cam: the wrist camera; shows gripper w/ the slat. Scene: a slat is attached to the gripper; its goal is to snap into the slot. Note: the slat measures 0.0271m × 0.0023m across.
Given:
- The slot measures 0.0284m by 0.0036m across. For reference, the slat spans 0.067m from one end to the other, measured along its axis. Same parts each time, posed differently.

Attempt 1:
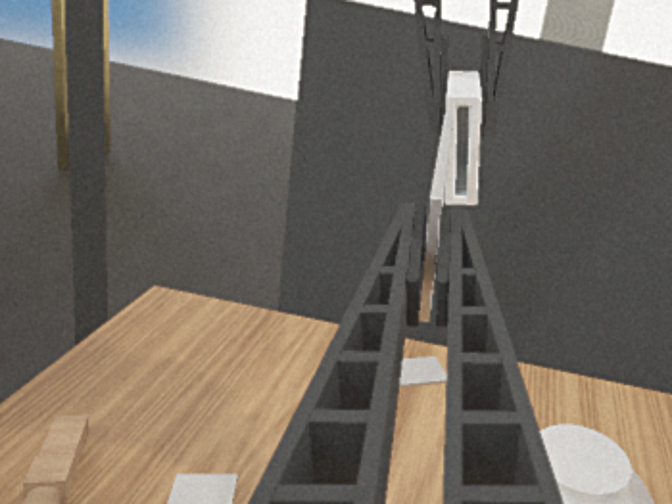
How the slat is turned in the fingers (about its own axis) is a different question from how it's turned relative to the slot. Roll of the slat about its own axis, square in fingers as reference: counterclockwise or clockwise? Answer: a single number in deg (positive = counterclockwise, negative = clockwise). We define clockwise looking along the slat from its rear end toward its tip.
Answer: -5
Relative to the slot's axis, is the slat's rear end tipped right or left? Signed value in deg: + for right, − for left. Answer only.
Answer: -1
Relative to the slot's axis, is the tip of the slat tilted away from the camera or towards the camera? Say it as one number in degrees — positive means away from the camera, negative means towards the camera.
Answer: 4
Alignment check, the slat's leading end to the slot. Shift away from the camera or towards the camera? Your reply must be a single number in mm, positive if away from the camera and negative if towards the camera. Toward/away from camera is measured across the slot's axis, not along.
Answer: 1.2
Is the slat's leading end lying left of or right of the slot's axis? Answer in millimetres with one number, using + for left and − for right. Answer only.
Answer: 5.2
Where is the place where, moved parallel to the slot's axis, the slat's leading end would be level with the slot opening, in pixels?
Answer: (445, 148)
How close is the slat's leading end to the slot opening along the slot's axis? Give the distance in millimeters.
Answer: 8.3 mm

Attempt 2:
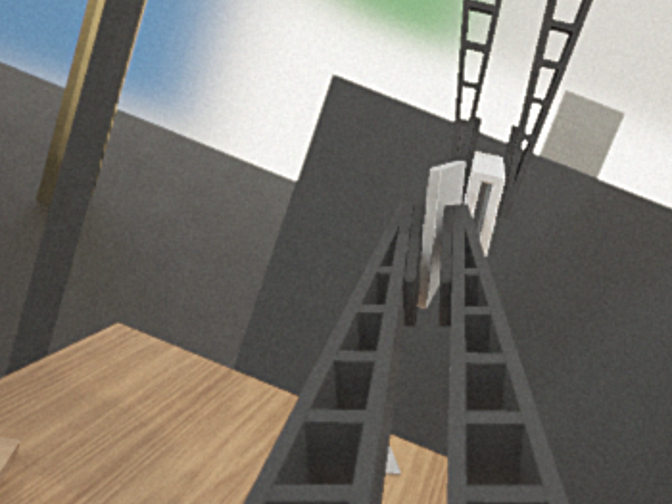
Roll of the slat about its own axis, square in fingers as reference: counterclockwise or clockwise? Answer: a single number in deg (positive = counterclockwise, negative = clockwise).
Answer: -5
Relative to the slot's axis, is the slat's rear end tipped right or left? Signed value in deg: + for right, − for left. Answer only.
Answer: -3
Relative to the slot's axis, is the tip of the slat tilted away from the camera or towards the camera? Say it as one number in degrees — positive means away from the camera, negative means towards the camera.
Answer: 11
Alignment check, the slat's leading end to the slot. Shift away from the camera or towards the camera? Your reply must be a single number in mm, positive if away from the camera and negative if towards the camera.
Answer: 8.3
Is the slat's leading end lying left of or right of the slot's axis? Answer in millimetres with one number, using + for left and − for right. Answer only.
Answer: 6.5
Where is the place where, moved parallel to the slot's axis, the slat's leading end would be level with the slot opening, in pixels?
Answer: (458, 199)
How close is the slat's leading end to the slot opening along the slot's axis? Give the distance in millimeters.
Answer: 8.5 mm

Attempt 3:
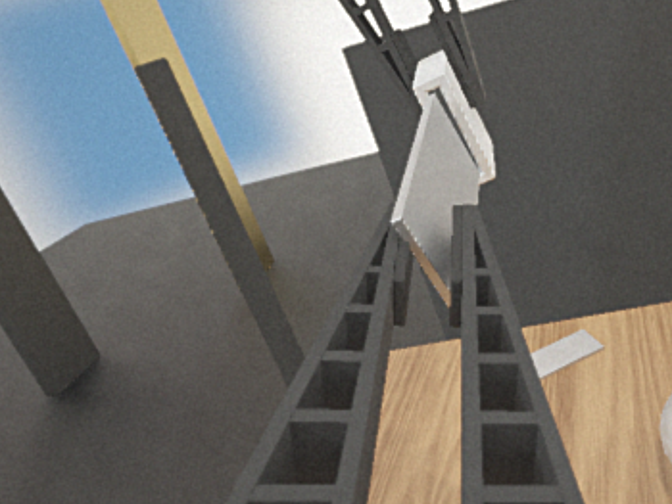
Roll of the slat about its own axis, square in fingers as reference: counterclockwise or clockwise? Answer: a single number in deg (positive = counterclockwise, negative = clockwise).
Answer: 30
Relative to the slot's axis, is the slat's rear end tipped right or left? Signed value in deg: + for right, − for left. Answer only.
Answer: -3
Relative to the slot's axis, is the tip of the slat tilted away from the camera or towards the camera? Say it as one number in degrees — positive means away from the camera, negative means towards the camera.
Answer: -3
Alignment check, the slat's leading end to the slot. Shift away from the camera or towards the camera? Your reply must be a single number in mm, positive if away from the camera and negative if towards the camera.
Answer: 0.5
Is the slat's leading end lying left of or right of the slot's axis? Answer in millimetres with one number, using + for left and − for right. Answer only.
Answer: 0.3
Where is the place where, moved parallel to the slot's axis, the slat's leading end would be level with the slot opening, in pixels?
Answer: (454, 132)
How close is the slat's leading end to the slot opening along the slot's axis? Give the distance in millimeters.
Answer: 2.7 mm
